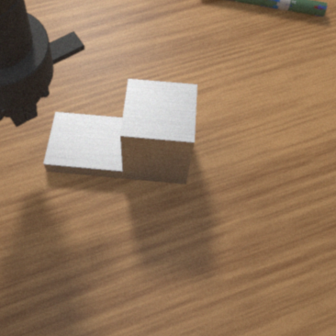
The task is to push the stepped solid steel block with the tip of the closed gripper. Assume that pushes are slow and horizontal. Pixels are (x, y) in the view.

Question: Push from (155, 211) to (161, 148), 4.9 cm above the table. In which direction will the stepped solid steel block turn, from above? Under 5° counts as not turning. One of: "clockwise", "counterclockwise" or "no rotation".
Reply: counterclockwise
